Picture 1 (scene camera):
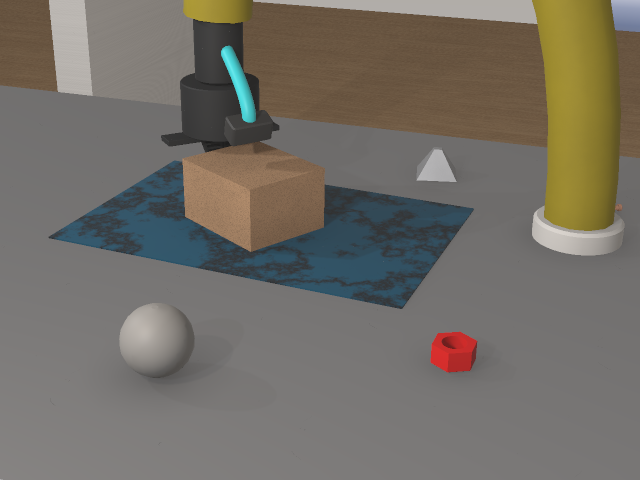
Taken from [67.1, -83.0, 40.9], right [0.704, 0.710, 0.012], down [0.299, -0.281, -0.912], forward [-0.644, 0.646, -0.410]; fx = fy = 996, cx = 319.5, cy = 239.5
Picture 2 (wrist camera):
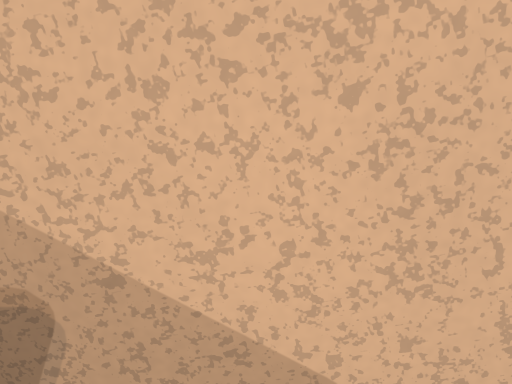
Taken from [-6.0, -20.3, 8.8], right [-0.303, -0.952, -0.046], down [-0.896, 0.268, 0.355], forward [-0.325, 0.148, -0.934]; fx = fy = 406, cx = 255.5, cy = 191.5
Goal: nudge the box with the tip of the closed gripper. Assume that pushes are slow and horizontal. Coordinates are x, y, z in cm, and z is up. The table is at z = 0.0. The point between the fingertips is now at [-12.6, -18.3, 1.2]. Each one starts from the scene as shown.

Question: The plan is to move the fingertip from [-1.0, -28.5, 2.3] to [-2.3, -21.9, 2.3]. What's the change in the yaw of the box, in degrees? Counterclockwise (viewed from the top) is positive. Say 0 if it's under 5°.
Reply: 26

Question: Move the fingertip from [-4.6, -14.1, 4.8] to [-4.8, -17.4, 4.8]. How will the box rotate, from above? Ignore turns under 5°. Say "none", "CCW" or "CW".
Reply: none

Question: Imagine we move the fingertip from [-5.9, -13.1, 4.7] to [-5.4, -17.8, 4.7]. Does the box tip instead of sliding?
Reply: No

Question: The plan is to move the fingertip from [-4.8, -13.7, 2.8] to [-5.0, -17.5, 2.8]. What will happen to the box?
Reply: It slides along with almost no turn.

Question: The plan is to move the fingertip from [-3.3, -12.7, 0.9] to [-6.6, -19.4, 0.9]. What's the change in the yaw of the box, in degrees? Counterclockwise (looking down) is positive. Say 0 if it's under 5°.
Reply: 20

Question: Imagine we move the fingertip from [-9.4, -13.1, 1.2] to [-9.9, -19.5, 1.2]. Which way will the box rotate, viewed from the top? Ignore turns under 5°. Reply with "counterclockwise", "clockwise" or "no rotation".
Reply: counterclockwise

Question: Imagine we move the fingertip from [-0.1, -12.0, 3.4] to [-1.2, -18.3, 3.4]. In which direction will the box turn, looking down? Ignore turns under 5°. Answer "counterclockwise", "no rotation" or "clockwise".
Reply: clockwise
